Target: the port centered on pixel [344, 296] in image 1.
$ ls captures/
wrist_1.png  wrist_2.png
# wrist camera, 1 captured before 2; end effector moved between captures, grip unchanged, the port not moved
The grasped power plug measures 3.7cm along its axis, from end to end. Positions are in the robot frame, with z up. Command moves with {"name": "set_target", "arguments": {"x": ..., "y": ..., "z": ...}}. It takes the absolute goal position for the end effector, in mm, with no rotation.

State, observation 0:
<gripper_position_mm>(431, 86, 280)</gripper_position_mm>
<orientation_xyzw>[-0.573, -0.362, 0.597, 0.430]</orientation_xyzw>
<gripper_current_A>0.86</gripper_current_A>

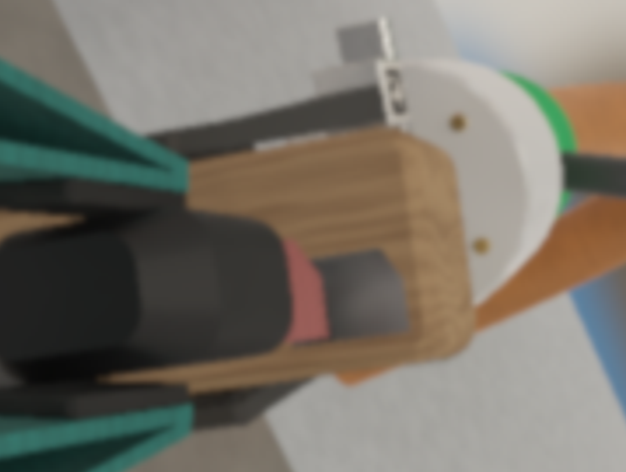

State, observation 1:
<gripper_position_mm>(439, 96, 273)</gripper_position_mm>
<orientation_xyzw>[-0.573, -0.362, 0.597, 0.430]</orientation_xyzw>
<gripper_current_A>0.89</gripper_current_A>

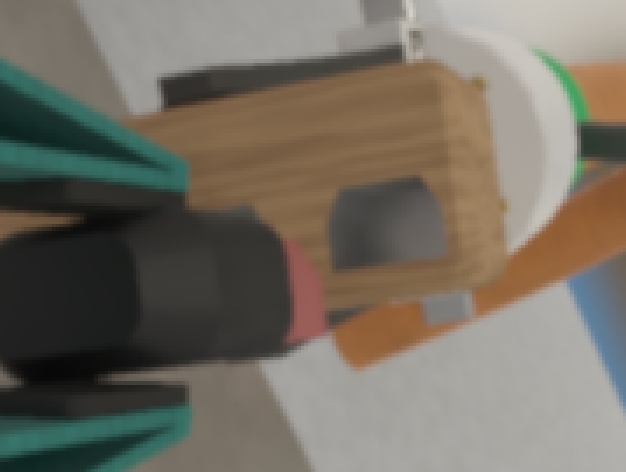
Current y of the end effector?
96 mm
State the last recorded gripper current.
0.89 A
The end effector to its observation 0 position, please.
{"name": "set_target", "arguments": {"x": 431, "y": 86, "z": 280}}
